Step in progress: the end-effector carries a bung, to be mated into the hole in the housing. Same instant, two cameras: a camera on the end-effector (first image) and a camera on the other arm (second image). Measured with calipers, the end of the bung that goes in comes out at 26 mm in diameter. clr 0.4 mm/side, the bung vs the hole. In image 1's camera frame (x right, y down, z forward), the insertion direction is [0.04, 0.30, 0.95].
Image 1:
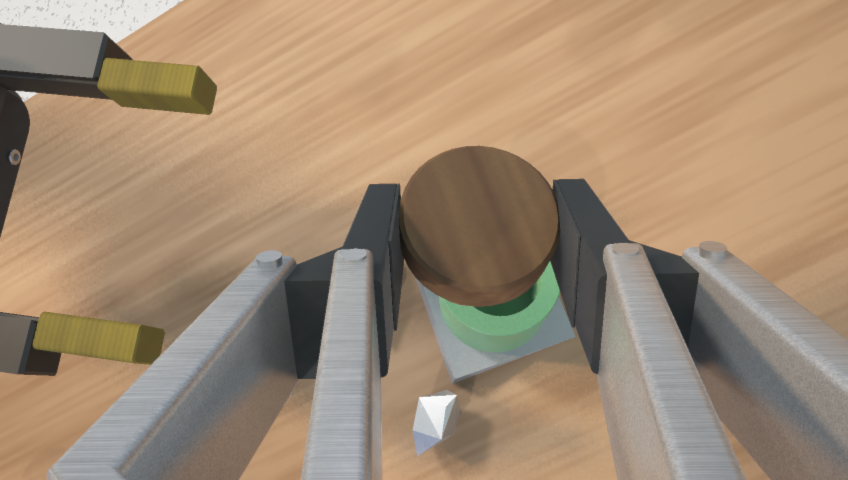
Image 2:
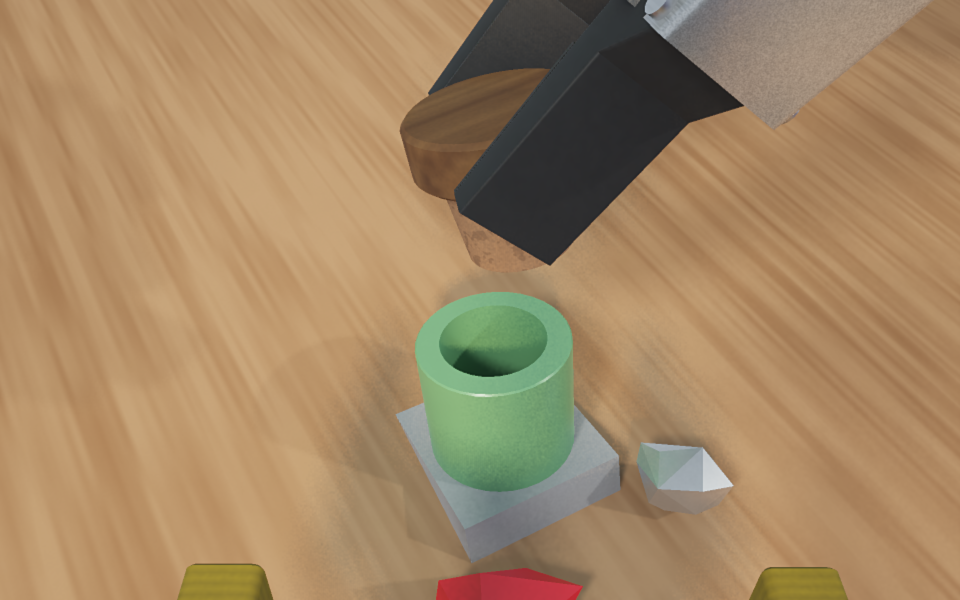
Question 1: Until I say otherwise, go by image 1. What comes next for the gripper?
Swing the bung's rear end 5 degrees left and 6 degrees down in the image, pivoting on its leading end. Move the bung 11.1 mm right and 6.8 mm up in the image. Then push it straight in.
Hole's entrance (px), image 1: (499, 274)
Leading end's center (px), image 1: (467, 265)
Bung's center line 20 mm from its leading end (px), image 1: (475, 233)
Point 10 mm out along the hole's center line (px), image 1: (501, 265)
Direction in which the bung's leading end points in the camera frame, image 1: [-0.04, 0.41, 0.91]
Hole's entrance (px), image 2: (493, 339)
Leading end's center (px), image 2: (521, 242)
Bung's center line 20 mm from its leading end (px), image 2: (502, 155)
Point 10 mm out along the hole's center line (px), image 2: (489, 307)
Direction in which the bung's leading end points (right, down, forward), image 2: [0.21, 0.81, 0.55]
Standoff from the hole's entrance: 34.8 mm
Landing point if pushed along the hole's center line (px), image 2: (528, 364)
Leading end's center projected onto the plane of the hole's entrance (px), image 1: (464, 295)
